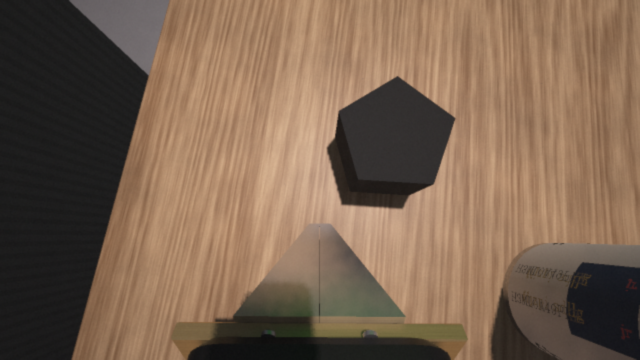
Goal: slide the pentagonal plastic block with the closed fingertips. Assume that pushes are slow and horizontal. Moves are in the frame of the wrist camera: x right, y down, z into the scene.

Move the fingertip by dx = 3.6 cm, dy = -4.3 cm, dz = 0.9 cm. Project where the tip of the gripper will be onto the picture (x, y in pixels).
(384, 146)

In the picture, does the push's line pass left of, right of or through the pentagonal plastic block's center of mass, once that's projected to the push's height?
Through it

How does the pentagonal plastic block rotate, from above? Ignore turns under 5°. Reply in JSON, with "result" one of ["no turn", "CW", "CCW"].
{"result": "no turn"}

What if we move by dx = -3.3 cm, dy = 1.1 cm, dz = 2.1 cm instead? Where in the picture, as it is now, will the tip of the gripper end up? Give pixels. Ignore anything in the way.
(265, 238)

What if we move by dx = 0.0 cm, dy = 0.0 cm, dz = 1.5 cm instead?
(320, 221)
